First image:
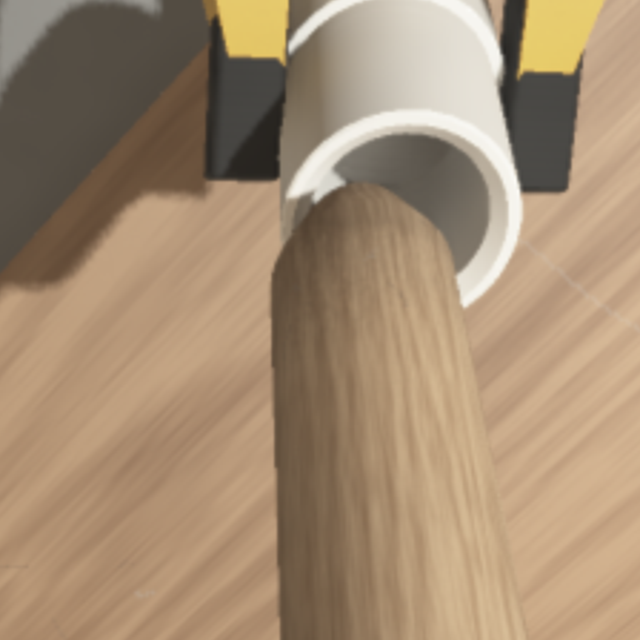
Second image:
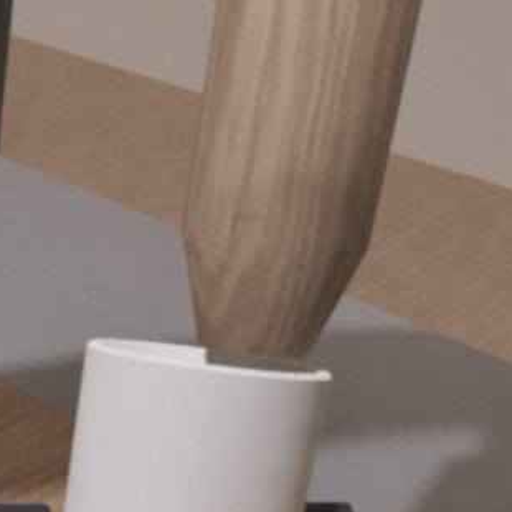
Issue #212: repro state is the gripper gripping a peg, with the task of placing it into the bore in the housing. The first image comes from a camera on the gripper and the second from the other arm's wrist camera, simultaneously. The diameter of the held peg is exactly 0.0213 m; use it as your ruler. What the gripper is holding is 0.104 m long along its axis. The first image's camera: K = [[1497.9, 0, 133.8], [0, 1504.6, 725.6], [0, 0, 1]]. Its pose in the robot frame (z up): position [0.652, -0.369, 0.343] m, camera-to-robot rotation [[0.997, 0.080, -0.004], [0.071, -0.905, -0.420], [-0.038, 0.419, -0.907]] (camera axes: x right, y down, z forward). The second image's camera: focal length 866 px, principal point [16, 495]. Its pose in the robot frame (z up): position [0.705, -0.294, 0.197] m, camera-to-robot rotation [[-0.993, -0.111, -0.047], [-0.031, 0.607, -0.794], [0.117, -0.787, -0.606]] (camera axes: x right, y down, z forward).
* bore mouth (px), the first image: [399, 228]
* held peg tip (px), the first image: [355, 233]
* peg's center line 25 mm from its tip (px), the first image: [368, 343]
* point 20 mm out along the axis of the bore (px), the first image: [409, 319]
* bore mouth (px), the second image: [207, 356]
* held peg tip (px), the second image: [252, 348]
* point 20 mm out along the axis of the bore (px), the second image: [237, 183]
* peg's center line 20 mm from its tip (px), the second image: [284, 174]
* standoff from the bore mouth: 2 mm
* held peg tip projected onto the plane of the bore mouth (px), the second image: [249, 361]
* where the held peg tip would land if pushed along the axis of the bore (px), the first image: [355, 227]

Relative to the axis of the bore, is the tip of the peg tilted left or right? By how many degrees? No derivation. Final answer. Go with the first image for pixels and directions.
1° left

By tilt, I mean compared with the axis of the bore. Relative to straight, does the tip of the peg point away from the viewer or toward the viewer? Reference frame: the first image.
away

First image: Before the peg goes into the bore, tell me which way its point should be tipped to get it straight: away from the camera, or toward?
Toward

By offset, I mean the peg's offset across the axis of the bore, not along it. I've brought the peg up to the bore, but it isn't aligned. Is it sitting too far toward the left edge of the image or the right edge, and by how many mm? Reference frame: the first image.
The left edge, 5 mm

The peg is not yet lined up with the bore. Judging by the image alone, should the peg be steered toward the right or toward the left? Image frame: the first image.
Toward the right
